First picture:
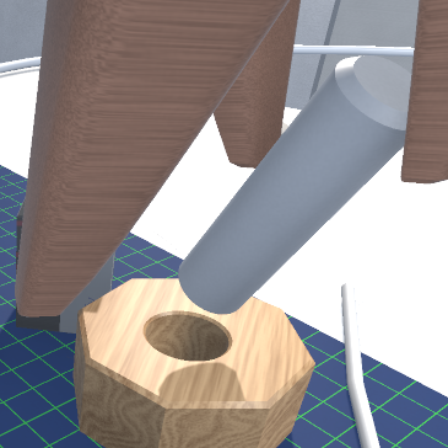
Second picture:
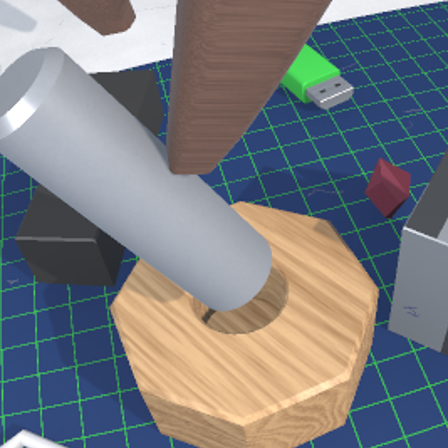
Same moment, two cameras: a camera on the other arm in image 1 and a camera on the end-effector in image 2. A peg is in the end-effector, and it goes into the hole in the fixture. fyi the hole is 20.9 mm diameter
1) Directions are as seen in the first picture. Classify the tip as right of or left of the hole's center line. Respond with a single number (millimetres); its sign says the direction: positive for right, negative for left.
2.6
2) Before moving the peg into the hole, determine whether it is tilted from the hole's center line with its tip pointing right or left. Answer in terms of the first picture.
left
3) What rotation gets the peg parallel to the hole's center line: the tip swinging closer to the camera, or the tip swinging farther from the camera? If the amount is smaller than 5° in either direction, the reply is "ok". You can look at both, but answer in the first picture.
closer
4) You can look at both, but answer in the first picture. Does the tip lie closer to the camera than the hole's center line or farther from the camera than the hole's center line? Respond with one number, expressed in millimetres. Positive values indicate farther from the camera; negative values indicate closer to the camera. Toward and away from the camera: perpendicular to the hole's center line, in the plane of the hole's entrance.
4.0
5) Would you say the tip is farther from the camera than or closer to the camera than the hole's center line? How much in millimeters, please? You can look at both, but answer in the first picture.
4.0 mm farther
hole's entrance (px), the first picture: [187, 334]
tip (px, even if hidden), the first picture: [207, 288]
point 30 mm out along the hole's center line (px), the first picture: [208, 227]
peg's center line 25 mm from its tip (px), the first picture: [265, 223]
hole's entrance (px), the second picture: [238, 291]
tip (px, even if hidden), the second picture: [239, 274]
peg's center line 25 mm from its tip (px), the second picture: [162, 211]
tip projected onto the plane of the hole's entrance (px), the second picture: [244, 308]
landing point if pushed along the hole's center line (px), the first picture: [199, 328]
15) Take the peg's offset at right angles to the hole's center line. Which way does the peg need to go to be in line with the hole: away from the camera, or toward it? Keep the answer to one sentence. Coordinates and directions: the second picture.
It needs to go away from the camera.
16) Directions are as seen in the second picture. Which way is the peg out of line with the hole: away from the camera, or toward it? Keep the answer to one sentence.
It is out of line toward the camera.
